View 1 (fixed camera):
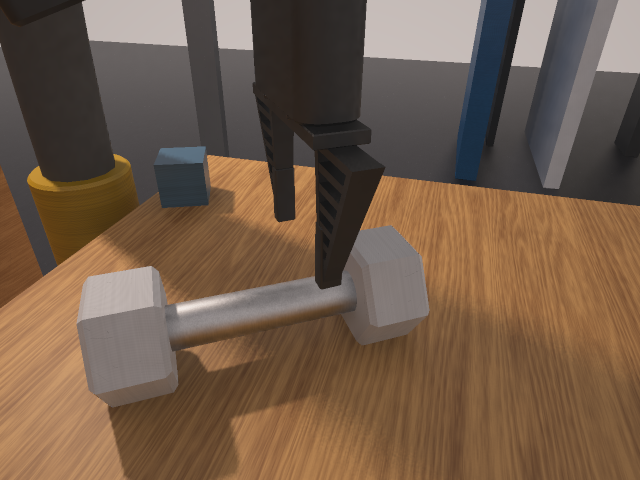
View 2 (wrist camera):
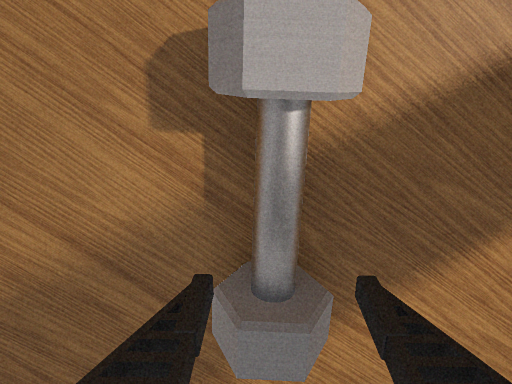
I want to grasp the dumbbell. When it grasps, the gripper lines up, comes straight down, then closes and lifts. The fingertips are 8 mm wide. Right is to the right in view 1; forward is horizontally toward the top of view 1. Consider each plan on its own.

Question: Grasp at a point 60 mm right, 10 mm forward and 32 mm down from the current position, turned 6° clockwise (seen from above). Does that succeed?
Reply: No.

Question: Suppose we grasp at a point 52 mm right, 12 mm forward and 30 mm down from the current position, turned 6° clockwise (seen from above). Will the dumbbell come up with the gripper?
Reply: No

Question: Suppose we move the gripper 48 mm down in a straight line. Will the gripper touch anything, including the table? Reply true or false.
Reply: false
